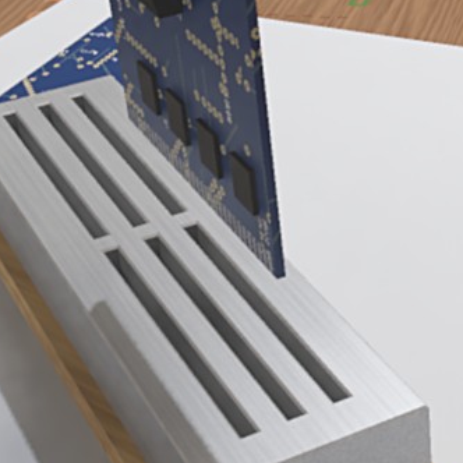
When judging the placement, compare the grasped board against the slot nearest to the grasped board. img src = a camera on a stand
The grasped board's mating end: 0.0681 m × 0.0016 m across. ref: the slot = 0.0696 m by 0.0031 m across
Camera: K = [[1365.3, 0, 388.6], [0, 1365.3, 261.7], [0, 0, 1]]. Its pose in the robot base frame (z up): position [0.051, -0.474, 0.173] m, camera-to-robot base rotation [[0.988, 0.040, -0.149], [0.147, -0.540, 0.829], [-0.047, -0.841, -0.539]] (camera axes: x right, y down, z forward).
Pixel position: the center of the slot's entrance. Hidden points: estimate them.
x=215, y=316
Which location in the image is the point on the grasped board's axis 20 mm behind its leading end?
x=184, y=87
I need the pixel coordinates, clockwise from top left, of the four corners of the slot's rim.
x=143, y=238, x=157, y=233, x=304, y=412, x=288, y=419
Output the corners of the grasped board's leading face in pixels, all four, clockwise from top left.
x=131, y=121, x=138, y=119, x=282, y=273, x=273, y=276
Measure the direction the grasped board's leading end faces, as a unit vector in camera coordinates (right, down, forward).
[0.05, 0.84, 0.54]
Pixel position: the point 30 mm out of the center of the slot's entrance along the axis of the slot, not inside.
x=196, y=177
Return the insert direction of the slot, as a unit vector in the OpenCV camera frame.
[0.05, 0.84, 0.54]
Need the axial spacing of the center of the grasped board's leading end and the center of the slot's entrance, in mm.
28
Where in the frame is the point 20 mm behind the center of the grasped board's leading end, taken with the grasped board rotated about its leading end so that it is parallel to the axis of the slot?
x=184, y=87
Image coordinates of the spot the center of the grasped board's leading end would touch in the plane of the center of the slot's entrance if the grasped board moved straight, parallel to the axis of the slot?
x=217, y=318
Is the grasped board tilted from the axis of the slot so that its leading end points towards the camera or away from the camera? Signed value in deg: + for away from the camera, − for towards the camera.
0.0
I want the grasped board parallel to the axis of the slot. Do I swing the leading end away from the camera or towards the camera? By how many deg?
0.0 deg
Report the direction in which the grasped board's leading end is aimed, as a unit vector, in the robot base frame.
[0.00, 0.00, -1.00]
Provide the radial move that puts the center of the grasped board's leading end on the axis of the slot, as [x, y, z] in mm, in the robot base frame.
[-0.4, 0.4, 0.0]
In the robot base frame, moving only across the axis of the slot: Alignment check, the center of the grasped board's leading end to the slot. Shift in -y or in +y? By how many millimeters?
0 mm
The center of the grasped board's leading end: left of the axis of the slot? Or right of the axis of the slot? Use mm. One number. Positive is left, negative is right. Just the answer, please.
0
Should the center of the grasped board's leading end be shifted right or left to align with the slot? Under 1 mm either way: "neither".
neither
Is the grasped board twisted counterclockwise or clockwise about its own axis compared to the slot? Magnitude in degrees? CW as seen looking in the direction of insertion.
0.0 deg
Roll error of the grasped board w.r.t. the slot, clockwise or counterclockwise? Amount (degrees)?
0.0 deg
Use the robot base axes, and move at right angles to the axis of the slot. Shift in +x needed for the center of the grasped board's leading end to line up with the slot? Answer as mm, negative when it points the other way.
0
